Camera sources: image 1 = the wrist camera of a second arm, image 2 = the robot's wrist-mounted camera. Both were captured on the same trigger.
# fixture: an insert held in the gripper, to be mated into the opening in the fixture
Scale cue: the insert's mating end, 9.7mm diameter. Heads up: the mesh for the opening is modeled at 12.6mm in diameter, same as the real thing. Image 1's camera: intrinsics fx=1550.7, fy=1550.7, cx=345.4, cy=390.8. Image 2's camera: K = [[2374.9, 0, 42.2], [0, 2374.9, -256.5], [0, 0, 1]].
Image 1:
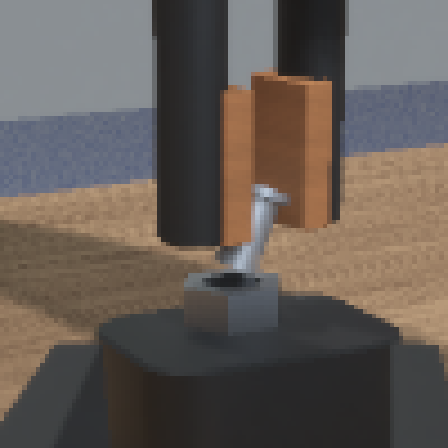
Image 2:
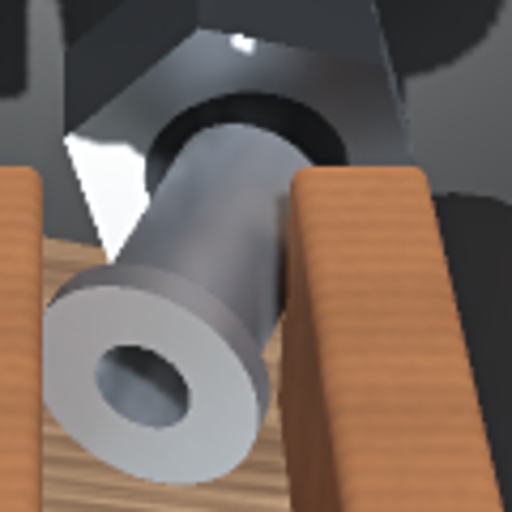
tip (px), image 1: (234,268)
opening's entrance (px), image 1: (232,281)
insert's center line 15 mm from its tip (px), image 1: (256,200)
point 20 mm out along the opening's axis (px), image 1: (230,188)
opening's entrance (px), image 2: (246,173)
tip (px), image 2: (251,192)
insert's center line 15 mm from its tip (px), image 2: (162,351)
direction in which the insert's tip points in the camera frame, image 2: [0.40, -0.42, 0.81]
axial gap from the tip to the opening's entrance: 3.0 mm
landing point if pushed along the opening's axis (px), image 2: (247,160)
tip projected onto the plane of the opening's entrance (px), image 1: (235,282)
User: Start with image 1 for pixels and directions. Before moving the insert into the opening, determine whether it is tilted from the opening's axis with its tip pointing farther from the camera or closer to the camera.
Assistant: closer
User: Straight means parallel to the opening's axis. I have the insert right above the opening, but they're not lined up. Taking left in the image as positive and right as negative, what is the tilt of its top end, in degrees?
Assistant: -19°
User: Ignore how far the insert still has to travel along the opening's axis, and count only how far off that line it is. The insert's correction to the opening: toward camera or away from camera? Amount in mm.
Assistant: Away from camera, 0.8 mm.
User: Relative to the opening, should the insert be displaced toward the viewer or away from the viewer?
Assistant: Away from the viewer
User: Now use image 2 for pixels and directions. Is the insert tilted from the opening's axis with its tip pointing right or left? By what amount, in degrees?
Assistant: right, 23 degrees
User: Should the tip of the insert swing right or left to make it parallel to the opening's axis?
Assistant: left
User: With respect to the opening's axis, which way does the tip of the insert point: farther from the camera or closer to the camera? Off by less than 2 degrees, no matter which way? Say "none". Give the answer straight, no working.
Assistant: farther
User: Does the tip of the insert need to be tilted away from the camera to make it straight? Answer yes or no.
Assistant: no
